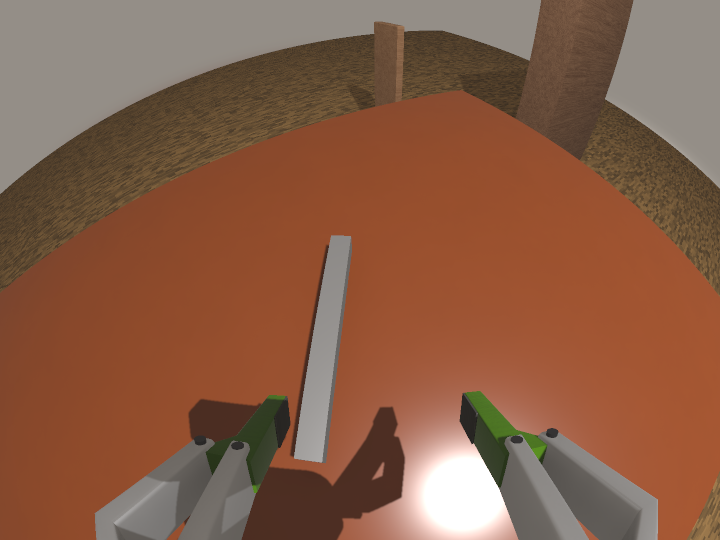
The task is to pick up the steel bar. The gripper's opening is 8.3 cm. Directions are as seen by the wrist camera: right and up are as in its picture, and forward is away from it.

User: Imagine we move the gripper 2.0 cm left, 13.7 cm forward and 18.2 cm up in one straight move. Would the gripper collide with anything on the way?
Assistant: No

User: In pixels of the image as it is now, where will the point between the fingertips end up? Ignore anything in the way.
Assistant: (345, 145)
